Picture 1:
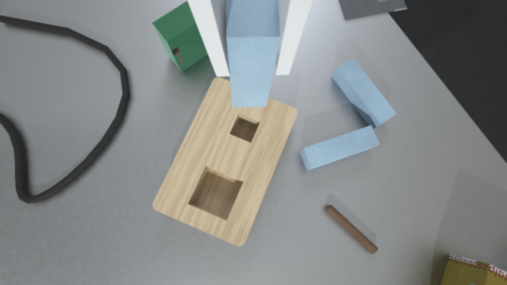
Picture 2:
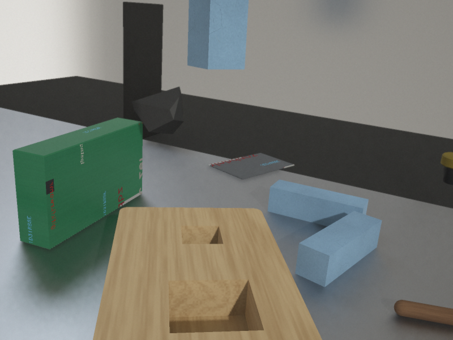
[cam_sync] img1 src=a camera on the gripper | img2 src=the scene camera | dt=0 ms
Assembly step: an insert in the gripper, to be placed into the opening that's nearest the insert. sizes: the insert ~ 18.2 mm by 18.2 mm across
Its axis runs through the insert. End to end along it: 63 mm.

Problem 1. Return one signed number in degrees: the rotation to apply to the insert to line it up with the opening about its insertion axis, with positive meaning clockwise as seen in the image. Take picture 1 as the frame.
25
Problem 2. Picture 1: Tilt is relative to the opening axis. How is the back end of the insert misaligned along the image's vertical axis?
Tilted up
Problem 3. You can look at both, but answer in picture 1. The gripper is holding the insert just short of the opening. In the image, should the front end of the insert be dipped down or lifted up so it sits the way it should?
up
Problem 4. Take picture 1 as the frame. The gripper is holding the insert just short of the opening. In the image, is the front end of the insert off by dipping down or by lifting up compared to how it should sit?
down
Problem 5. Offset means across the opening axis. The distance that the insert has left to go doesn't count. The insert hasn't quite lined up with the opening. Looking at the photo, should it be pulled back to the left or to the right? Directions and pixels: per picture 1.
It should be pulled back to the left.
